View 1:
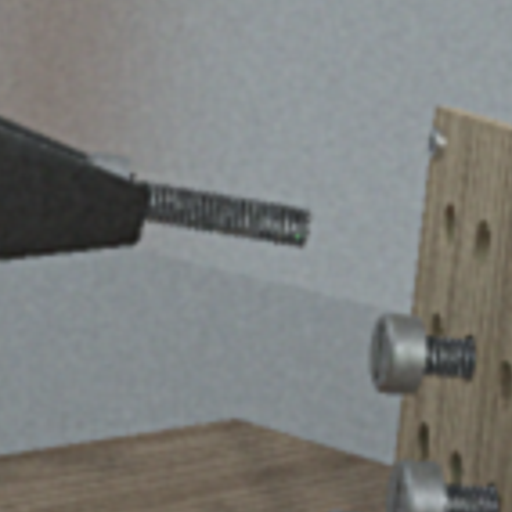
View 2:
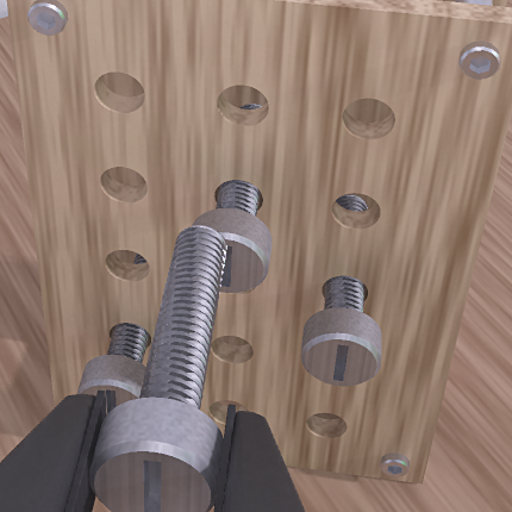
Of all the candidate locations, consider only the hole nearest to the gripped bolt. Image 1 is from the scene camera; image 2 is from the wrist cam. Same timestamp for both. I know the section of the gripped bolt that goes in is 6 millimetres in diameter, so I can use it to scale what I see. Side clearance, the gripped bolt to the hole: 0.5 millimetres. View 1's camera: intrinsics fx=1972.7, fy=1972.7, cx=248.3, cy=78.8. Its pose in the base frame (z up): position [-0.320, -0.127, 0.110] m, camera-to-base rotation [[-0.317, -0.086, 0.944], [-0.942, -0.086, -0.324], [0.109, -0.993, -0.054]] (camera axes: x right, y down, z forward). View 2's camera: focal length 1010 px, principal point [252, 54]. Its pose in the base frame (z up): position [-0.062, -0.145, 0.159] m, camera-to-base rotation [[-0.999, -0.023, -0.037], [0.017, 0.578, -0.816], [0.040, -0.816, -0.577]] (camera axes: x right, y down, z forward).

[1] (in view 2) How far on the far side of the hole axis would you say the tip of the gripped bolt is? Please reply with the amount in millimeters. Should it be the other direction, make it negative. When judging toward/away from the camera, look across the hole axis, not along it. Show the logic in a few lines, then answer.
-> View 2: leading end at [201, 244], hole at [242, 106]
View 1: leading end at [305, 228], hole at [481, 243]
Let g be the gap along the axis, d the offset away from view 2's camera, and s the offset to the right in view 2
s ≈ -1.4 mm
In view 2 it looks 16.3 mm out along the axis: 0.62 g + 0.78 d + 0.01 s = 16.3
In view 1 it looks 24.9 mm out along the axis: 0.95 g + 0.08 d - 0.3 s = 24.9
Solving: g = 25.7 mm, d = 0.5 mm
So: +0.5

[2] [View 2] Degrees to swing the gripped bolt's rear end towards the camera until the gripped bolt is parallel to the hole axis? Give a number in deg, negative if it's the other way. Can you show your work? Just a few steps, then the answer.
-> Leading end at [201, 244]
30 mm back along its center line: [156, 470]
If it were straight, that would be at [147, 486]
The difference has a component of 16.0 px closer to the camera
At about 6.34 px/mm, that's 16.0 / 6.34 = 2.5 mm
Its rear end leans asin(2.5 / 30) = 5° that way, so its leading end points farther from the camera
So: -5
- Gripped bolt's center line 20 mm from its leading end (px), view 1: [168, 205]
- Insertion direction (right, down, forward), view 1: [0.98, 0.10, 0.19]
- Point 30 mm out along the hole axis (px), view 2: [208, 272]
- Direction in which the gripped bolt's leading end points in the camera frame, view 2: [0.09, -0.50, 0.86]
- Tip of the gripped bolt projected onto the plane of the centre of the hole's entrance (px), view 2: [232, 105]
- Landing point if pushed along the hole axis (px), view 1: [478, 242]
